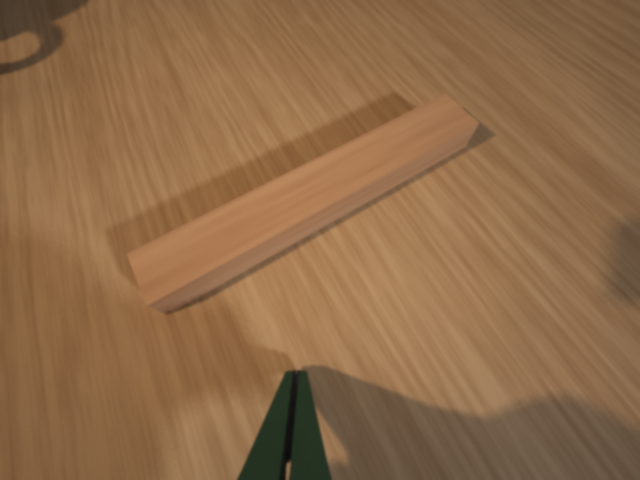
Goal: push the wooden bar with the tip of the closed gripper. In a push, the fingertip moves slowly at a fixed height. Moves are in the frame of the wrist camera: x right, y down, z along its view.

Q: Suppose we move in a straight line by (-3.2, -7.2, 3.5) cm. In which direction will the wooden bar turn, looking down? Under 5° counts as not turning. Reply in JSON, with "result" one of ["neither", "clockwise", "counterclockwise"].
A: {"result": "clockwise"}

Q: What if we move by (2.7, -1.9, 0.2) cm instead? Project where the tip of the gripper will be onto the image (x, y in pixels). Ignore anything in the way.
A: (369, 321)
